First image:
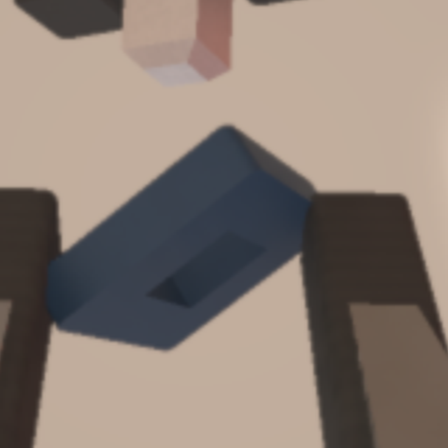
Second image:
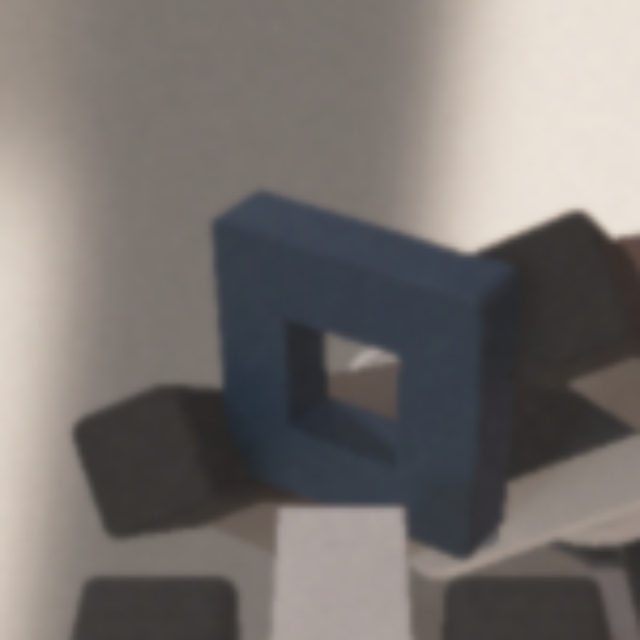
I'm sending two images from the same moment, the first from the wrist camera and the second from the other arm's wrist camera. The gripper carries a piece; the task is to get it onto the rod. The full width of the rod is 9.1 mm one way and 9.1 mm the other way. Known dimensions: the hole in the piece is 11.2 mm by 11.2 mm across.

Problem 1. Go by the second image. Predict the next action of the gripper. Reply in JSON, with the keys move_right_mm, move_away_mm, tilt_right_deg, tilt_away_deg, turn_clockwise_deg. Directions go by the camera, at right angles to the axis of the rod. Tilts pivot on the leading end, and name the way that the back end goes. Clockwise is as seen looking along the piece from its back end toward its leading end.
{"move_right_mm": 0.0, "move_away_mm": 3.3, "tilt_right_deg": -34, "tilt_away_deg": 4, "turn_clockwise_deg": 0}
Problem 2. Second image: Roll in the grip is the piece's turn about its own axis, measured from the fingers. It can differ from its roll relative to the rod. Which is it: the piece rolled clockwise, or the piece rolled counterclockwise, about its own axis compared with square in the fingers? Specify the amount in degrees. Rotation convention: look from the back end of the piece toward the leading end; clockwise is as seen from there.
counterclockwise, 30 degrees
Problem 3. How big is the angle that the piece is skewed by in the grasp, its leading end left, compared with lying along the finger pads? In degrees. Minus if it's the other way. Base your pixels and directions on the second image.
29
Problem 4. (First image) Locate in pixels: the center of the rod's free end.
(175,75)
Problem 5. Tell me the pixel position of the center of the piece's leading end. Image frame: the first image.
(180,227)
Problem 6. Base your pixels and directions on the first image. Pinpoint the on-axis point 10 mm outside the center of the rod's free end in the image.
(170,160)
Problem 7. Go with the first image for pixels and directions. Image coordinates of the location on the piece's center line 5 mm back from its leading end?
(203,263)
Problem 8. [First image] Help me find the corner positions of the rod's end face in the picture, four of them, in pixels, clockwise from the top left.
(142,69), (186,62), (207,81), (165,87)
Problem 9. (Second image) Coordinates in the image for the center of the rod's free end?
(341,542)
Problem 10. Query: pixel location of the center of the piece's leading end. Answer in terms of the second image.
(341,394)
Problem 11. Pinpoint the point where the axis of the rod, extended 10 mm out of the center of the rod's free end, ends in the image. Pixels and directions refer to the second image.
(341,470)
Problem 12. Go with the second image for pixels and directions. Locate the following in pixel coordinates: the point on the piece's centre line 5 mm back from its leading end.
(373,366)
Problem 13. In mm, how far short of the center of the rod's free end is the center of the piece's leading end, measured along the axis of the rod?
16.7 mm
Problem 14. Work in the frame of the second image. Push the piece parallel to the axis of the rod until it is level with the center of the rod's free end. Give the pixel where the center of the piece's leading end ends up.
(341,507)
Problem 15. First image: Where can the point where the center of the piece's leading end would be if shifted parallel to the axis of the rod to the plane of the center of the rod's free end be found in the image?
(188,86)
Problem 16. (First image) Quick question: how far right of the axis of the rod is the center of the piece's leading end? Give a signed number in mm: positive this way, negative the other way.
1.5
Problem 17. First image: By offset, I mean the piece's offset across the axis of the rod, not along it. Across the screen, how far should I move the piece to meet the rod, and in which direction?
1.5 mm to the left
